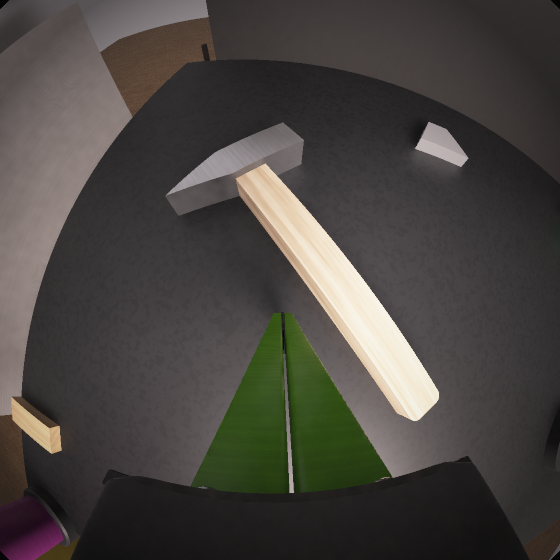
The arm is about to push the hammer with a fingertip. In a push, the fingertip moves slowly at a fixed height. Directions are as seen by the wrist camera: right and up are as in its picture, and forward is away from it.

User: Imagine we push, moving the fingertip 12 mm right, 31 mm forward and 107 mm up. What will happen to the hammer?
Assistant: It slides, and turns counterclockwise by about 40° (seen from above).
